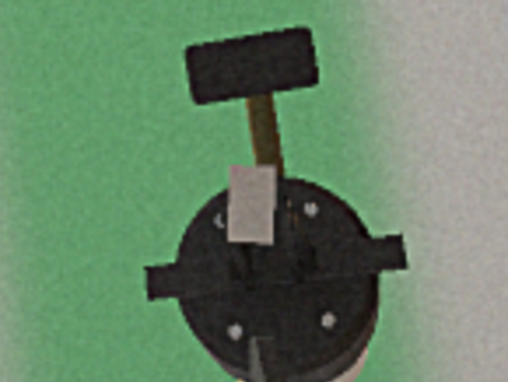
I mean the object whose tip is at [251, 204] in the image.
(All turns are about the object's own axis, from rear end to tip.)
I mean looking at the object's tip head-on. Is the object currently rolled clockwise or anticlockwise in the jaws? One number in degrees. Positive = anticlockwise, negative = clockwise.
-11
